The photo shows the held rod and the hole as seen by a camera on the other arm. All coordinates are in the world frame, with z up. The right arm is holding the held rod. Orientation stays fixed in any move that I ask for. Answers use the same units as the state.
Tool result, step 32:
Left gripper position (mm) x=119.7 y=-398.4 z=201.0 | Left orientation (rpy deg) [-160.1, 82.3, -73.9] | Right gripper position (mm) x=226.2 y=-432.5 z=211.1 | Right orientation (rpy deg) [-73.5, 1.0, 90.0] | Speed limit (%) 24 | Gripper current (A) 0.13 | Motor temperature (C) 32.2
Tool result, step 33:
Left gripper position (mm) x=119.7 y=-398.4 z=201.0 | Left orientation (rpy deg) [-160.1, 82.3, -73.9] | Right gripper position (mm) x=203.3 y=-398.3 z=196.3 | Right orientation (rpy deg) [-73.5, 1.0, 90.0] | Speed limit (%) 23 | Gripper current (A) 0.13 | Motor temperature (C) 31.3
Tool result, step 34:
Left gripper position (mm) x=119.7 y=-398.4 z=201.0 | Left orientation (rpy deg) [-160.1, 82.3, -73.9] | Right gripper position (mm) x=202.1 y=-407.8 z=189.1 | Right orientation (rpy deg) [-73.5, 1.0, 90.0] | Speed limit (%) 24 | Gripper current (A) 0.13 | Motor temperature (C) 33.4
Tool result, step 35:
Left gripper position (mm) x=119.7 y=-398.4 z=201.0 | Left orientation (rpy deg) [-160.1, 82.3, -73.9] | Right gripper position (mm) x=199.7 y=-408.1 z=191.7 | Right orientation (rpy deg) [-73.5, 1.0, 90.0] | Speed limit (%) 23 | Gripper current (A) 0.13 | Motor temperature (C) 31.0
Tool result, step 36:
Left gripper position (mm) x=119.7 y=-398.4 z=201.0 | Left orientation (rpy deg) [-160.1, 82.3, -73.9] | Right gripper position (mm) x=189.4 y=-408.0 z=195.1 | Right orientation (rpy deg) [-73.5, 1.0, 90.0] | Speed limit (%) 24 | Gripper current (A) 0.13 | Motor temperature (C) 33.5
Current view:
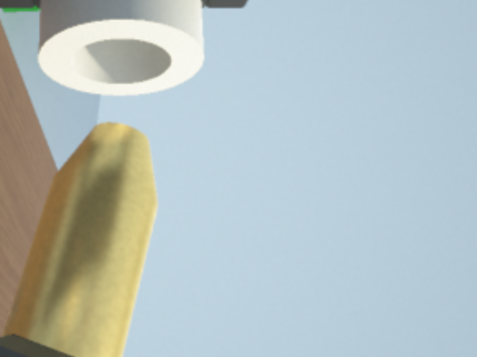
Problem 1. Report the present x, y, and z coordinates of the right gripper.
x=189.4 y=-408.0 z=195.1

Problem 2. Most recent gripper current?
0.13 A
